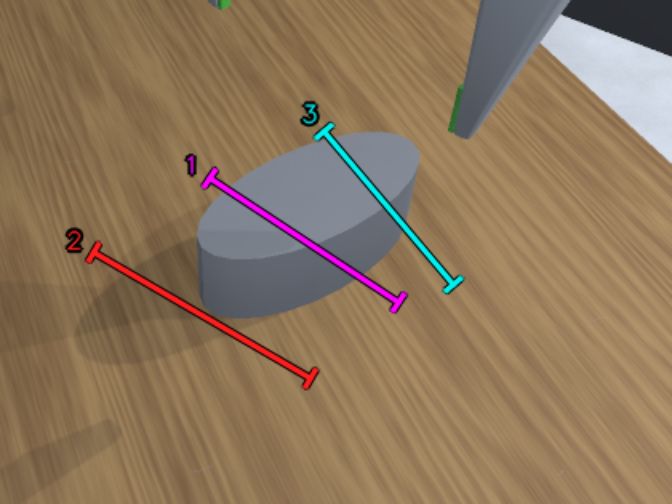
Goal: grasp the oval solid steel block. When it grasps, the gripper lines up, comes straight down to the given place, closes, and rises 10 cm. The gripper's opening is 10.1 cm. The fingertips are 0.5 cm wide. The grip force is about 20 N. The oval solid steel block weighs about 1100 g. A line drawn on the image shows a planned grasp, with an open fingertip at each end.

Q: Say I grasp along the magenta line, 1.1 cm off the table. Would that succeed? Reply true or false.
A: true
